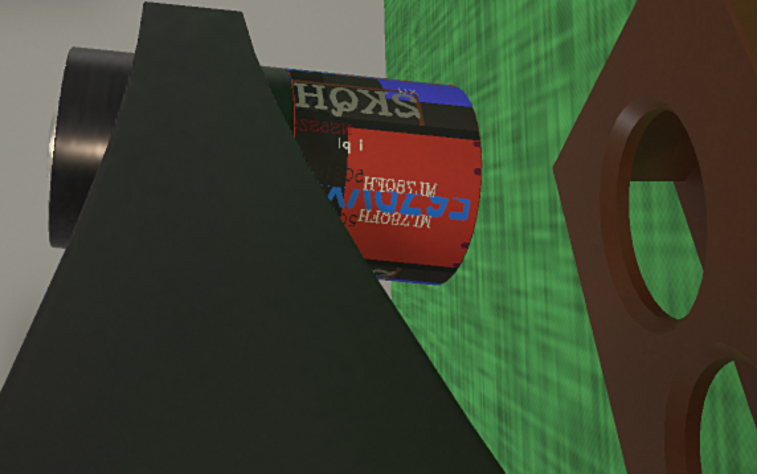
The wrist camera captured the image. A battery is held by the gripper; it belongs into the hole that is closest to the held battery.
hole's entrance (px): [646, 213]
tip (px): [442, 184]
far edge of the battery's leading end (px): [410, 184]
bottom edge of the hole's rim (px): [651, 319]
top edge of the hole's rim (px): [641, 109]
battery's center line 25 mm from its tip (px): [252, 165]
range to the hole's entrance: 12.8 cm
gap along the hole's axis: 24.8 mm
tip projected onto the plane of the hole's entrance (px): [645, 184]
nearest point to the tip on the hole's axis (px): [443, 212]

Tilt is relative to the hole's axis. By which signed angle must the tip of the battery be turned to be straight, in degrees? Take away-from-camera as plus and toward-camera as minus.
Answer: -8°

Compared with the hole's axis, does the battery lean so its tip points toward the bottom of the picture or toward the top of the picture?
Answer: down

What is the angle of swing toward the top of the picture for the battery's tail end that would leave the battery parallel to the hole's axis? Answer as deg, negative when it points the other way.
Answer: -5

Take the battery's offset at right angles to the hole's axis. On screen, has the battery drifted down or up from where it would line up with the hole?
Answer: Up

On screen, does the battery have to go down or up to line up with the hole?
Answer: Down
